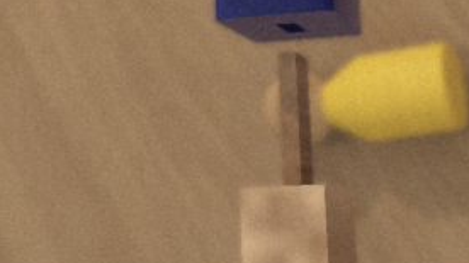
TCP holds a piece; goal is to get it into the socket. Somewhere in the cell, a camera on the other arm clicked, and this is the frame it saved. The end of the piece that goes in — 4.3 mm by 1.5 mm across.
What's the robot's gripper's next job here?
It's lined up and straight, so push it straight in.
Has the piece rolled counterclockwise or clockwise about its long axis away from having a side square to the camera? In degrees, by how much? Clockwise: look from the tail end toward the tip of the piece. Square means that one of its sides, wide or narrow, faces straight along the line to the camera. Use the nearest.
14 degrees counterclockwise
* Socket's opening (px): (291,28)
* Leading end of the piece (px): (292,55)
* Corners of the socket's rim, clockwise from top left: (274,24), (295,22), (307,31), (288,33)
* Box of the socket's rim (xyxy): [274, 22, 307, 33]
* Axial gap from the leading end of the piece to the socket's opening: 2.3 mm
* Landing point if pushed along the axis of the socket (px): (291,28)
